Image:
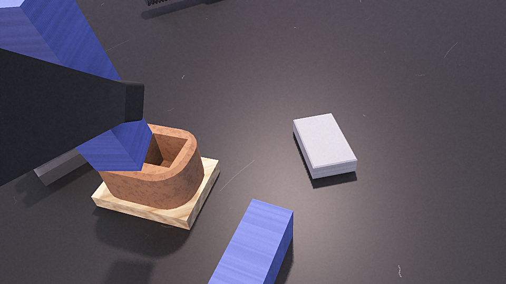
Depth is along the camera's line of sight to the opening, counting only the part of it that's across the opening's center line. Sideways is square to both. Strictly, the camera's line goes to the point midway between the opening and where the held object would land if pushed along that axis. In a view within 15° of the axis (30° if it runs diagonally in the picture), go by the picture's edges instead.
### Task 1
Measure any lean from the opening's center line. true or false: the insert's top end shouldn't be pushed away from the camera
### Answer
false
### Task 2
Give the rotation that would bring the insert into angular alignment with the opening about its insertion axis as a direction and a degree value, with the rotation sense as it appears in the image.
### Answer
clockwise 12.9 deg
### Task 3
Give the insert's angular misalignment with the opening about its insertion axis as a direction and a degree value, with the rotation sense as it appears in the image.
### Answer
anticlockwise 12.9 deg
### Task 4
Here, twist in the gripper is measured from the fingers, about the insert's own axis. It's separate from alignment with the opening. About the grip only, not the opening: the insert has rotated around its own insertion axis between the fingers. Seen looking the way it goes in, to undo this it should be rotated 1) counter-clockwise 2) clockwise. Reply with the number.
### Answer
2
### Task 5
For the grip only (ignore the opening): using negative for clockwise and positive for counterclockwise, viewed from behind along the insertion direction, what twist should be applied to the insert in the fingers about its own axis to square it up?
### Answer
-12.9°
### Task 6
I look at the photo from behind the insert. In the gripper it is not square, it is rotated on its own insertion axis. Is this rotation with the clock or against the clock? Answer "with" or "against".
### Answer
against
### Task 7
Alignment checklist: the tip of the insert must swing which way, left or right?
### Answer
left
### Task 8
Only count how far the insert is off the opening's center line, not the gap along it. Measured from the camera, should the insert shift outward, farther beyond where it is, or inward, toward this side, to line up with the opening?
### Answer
Outward
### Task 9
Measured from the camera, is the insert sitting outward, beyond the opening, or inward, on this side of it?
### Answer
Inward
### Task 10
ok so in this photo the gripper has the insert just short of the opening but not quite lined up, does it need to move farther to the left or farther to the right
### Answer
farther to the right
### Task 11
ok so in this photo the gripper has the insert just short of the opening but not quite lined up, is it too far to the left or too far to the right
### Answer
too far to the left
